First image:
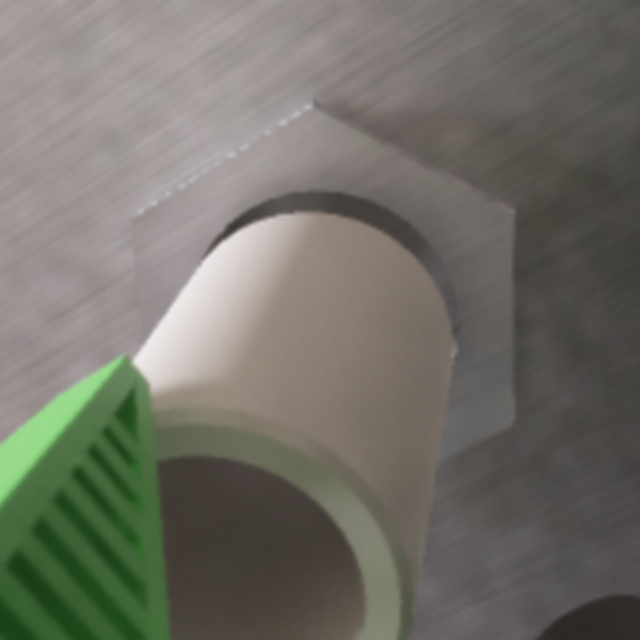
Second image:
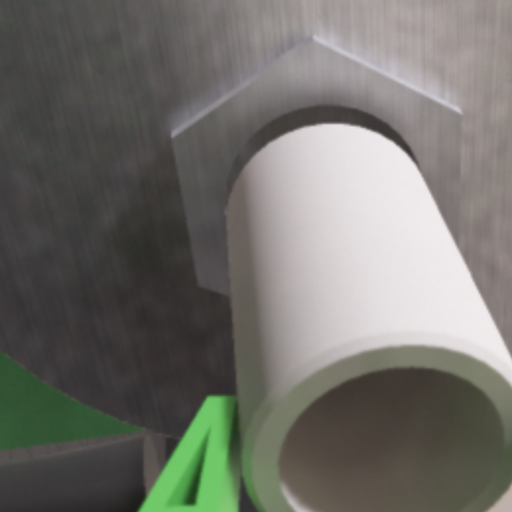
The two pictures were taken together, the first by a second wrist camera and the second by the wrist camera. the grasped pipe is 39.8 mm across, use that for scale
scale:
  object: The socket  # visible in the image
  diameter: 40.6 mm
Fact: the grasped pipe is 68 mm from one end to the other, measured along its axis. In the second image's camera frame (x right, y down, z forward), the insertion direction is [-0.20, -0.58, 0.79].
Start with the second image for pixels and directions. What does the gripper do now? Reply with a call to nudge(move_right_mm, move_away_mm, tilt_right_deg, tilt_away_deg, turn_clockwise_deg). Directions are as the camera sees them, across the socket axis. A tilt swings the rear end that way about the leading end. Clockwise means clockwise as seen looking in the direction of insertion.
nudge(0.3, 0.2, 0, 0, 0)
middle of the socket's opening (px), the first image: [322, 322]
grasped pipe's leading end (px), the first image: [313, 346]
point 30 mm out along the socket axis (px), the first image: [289, 402]
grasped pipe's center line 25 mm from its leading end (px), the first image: [285, 417]
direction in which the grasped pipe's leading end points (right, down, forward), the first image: [0.18, -0.39, 0.90]
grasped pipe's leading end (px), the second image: [330, 222]
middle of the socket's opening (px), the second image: [326, 202]
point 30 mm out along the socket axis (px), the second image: [346, 277]
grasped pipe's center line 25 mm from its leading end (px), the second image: [348, 289]
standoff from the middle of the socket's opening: 9 mm
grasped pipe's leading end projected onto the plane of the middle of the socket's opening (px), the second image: [324, 202]
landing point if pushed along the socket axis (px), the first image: [322, 324]
